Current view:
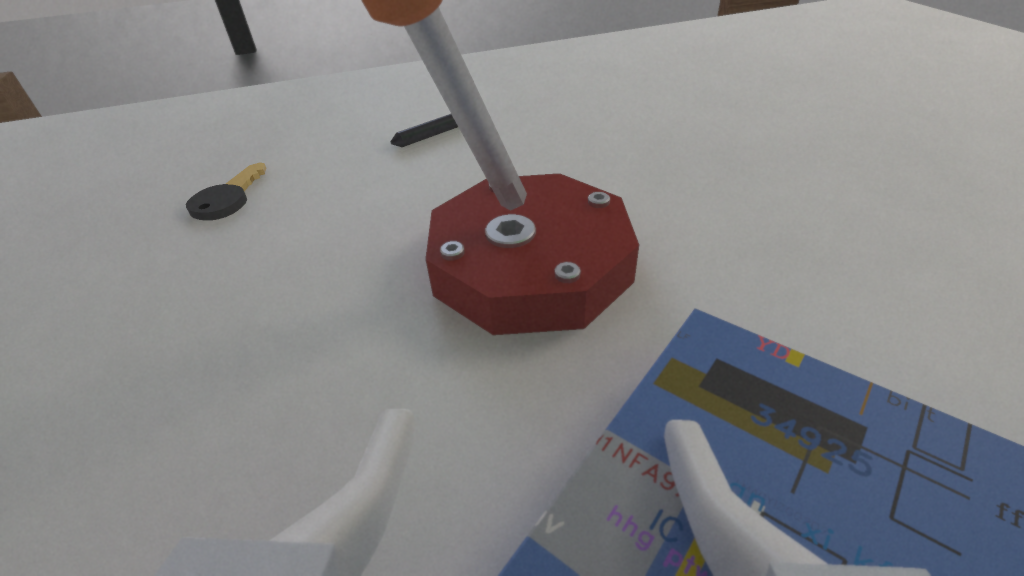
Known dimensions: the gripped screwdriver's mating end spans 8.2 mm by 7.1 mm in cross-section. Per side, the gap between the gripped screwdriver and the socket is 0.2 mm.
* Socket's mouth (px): (510, 227)
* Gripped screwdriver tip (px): (514, 200)
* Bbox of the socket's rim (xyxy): [496, 219, 524, 235]
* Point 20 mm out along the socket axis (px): (506, 166)
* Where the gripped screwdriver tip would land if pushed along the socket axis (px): (515, 219)
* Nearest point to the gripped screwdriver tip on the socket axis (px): (508, 208)

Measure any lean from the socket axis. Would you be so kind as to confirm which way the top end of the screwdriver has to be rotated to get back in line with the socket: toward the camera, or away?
Away

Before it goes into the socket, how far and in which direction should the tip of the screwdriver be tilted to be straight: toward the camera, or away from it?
13° toward the camera

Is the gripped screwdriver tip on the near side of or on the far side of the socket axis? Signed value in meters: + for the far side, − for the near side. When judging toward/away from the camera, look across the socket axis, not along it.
0.004

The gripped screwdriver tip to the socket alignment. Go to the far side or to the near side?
Near side

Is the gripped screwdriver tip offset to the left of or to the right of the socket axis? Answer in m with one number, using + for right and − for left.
0.002

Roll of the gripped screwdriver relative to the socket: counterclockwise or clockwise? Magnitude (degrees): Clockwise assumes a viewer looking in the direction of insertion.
2° counterclockwise

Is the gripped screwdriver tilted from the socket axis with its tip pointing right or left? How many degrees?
17° right
